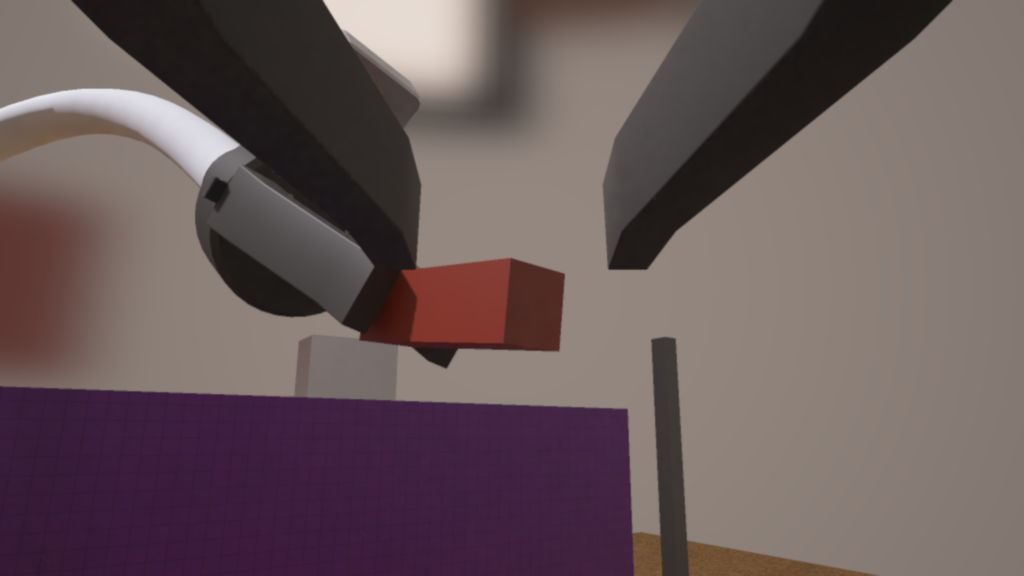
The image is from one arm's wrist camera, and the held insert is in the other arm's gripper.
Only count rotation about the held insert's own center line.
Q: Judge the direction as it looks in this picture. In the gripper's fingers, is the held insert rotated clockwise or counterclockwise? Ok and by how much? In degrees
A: counterclockwise, 13 degrees
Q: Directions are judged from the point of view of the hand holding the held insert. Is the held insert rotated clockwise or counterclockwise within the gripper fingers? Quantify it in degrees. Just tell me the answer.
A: clockwise, 13 degrees
